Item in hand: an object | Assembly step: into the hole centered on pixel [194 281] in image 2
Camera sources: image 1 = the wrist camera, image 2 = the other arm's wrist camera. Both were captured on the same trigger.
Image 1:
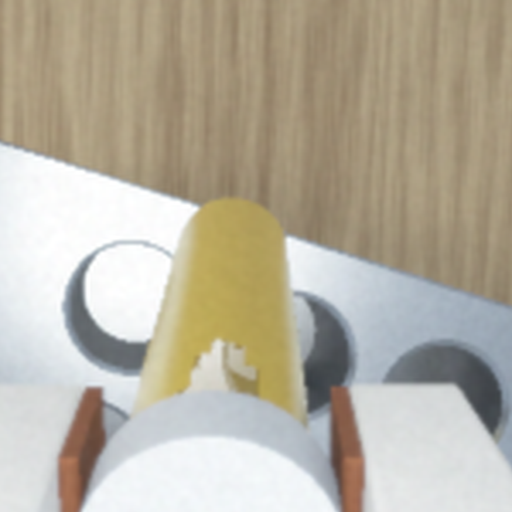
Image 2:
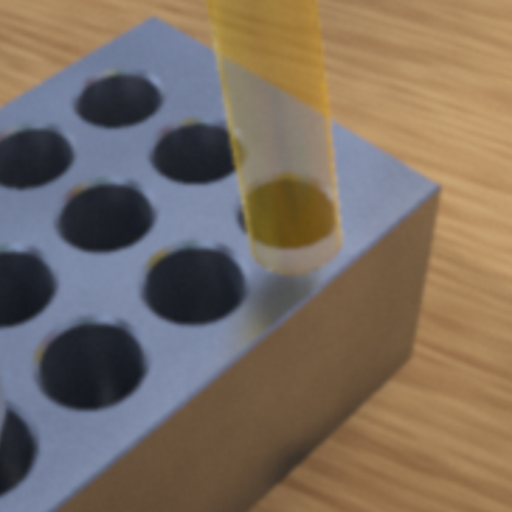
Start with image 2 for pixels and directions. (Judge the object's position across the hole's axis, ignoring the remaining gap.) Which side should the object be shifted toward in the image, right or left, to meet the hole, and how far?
Left, 17 mm

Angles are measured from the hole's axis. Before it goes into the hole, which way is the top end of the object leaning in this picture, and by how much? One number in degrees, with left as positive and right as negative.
7°

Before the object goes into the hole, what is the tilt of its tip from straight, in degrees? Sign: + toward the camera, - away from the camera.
+8°
